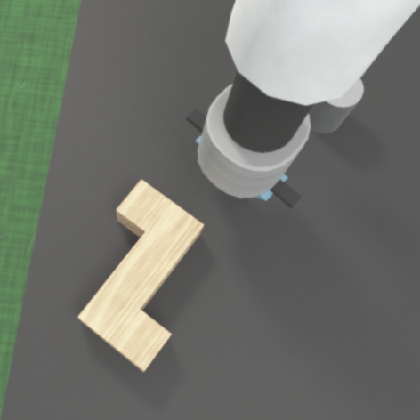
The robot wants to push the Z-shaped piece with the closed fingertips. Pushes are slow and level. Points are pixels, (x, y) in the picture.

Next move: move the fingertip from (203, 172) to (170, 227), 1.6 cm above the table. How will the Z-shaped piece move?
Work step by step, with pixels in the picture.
In the picture, it goes mostly down.
The center of mass is at (142, 273).
The push's line passes through the center of mass.
Pushing down, through the center of mass, slides it with almost no turn.
Answer: It slides along with almost no turn.
